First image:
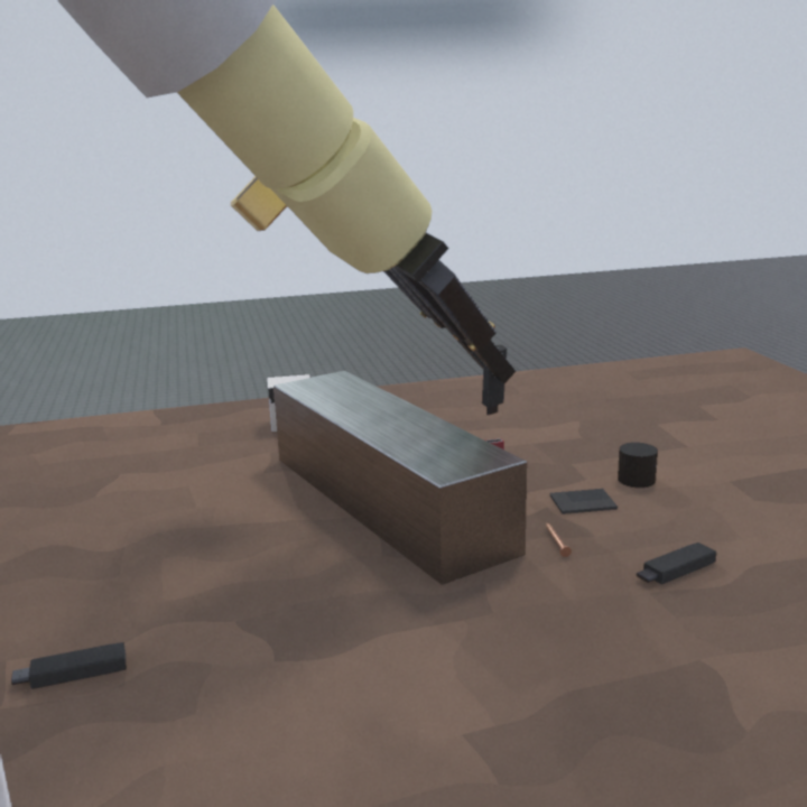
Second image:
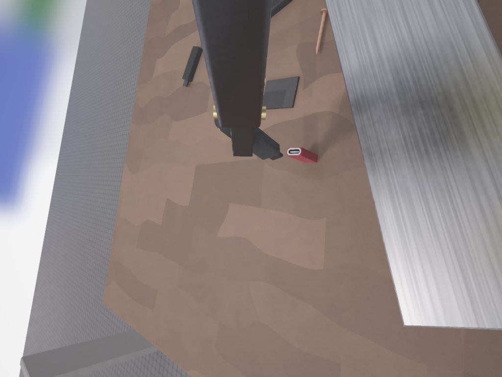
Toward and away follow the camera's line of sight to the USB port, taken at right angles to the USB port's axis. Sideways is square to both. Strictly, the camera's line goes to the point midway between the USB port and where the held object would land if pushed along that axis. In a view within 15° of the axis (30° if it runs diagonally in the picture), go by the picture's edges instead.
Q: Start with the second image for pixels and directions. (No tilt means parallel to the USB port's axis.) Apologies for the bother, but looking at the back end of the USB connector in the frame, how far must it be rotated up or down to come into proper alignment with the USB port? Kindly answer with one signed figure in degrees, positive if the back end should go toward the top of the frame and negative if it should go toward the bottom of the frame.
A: -10°

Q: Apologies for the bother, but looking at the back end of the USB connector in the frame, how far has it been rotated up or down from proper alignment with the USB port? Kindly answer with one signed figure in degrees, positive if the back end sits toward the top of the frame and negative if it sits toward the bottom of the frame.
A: +10°

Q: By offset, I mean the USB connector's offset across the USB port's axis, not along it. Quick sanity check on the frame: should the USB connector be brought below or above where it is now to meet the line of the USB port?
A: Above

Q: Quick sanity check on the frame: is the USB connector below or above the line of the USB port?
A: Below

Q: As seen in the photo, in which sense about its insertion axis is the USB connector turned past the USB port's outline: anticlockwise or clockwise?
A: anticlockwise

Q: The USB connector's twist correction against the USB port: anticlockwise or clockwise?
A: The twist correction is clockwise.

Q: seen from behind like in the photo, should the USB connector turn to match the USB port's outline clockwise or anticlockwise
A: clockwise
